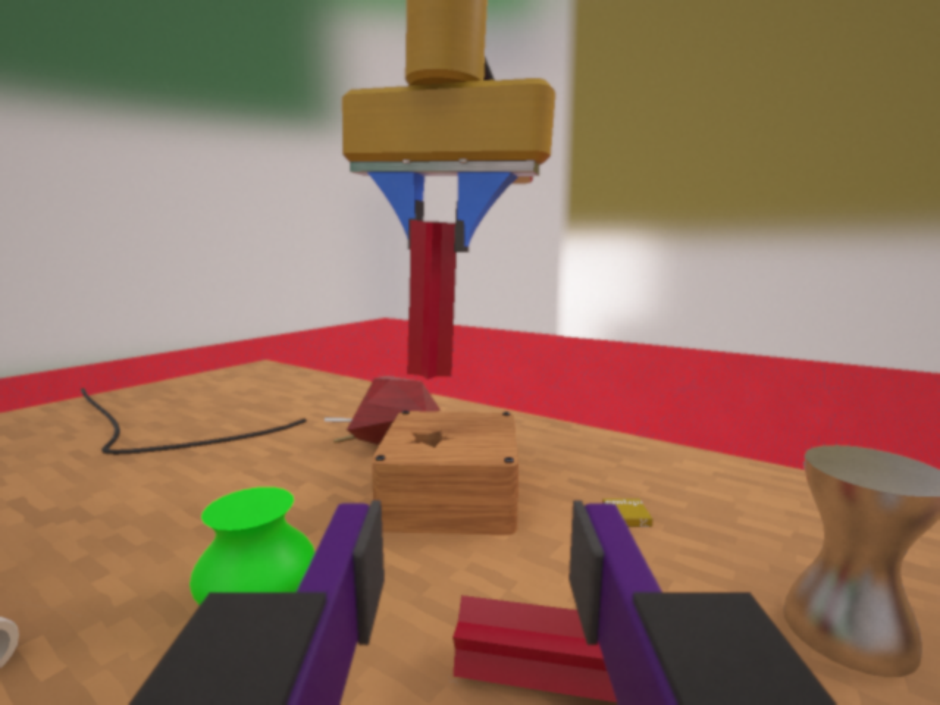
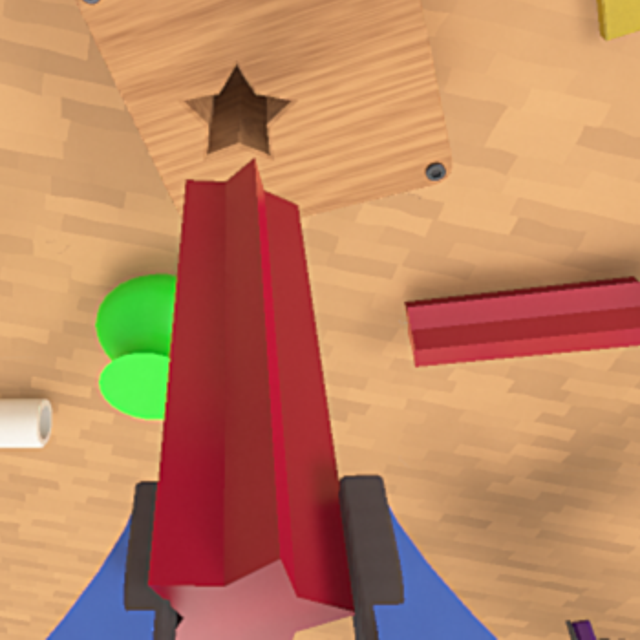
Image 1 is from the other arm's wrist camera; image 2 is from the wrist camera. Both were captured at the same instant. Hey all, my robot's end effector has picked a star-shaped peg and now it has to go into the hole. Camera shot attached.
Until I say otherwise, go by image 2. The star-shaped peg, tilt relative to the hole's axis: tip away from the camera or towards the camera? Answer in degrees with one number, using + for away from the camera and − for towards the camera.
1

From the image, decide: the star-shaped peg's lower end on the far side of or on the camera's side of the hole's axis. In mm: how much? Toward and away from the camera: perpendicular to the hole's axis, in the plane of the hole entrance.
Far side, 0.5 mm

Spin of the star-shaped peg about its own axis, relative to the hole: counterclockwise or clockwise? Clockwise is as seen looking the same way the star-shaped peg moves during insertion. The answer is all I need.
Clockwise

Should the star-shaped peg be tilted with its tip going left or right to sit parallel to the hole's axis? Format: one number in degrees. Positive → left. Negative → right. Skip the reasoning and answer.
-3

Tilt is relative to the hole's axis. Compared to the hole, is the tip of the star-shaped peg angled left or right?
Left.

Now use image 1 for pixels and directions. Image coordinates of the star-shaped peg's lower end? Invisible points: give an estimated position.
[430, 373]

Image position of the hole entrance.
[429, 437]

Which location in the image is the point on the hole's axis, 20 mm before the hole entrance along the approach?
[428, 407]

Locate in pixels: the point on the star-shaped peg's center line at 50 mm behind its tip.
[432, 292]

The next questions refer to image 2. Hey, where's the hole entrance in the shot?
[237, 117]

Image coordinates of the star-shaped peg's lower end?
[237, 207]

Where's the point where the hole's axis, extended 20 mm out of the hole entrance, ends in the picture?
[234, 154]

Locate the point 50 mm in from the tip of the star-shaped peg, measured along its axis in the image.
[241, 370]

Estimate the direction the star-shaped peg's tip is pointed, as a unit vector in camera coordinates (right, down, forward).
[0.00, -0.57, 0.82]

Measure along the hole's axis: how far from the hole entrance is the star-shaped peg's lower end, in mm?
42.3 mm

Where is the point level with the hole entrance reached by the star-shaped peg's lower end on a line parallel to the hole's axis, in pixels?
[243, 120]

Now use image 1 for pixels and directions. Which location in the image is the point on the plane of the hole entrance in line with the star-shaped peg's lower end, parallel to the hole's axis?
[431, 438]
